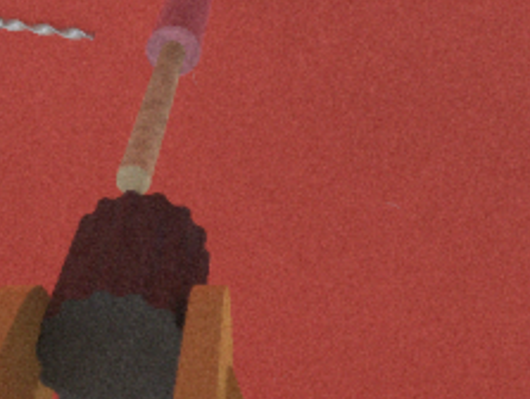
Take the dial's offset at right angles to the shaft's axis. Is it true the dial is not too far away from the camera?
No
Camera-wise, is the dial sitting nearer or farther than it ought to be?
farther
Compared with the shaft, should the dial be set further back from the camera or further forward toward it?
Further forward
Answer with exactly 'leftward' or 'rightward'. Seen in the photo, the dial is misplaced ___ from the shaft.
rightward
